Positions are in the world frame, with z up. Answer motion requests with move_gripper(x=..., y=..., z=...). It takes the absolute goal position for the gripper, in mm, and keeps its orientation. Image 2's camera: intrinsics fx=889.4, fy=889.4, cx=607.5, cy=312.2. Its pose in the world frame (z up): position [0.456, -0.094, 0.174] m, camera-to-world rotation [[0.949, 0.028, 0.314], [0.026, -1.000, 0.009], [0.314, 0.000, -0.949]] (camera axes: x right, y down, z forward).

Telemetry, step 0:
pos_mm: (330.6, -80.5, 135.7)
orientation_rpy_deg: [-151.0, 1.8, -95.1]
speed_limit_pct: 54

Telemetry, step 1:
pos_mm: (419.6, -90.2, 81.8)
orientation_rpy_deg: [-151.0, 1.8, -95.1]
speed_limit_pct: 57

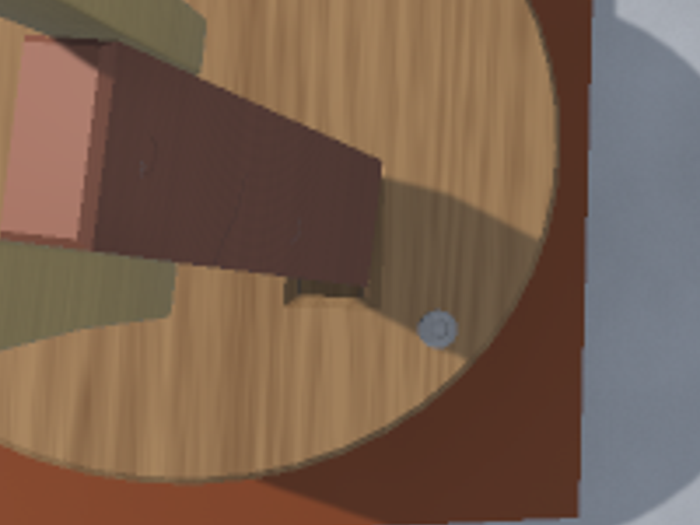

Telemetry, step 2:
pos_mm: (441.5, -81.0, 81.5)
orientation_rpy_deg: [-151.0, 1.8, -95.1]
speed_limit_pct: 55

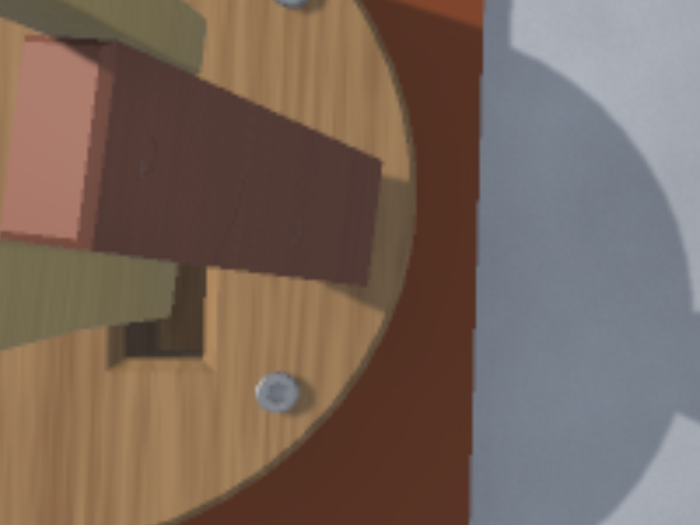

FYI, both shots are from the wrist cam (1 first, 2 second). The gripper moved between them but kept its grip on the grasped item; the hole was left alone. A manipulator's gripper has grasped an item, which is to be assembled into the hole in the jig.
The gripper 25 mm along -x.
move_gripper(x=416.5, y=-81.0, z=81.5)
